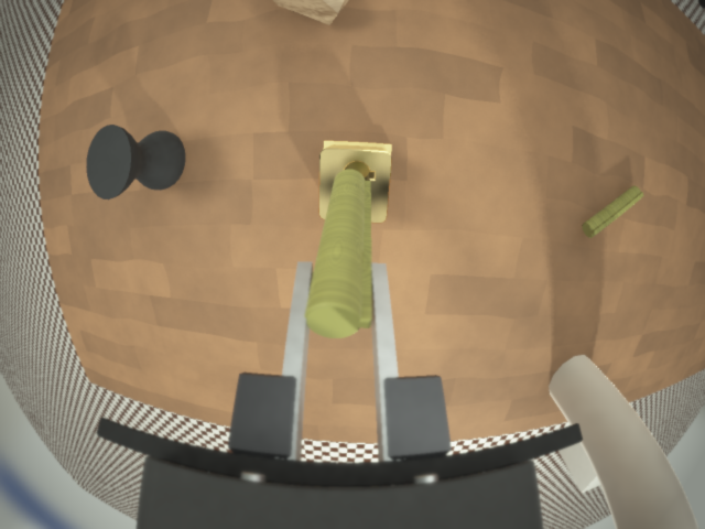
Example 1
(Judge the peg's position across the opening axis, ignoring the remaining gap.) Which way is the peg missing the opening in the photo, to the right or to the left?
It's missing it to the left.
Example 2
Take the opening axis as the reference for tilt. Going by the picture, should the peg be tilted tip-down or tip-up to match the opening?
tip-down
